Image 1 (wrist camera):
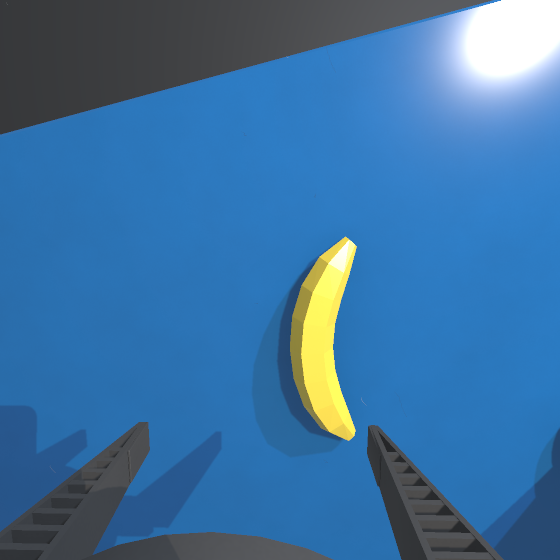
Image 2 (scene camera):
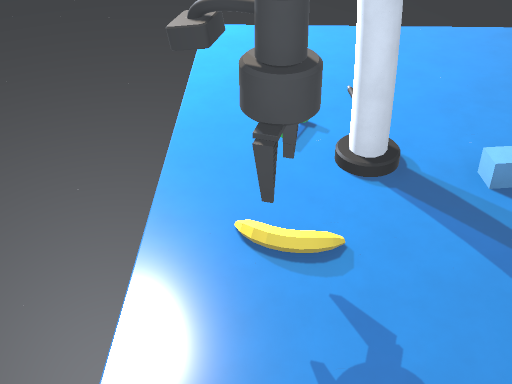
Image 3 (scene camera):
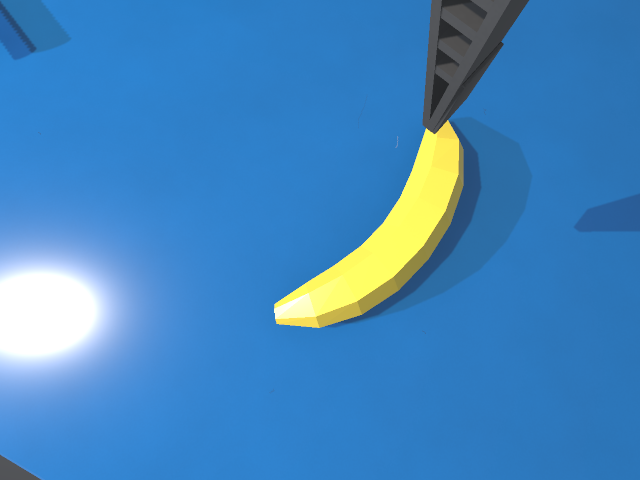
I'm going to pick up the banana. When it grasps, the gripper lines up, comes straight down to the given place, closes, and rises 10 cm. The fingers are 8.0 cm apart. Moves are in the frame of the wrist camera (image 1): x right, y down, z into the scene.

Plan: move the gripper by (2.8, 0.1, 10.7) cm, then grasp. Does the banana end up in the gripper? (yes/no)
yes

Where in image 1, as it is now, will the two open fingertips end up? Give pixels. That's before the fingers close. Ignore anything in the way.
(248, 371) and (374, 372)

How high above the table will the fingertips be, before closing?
0.9 cm
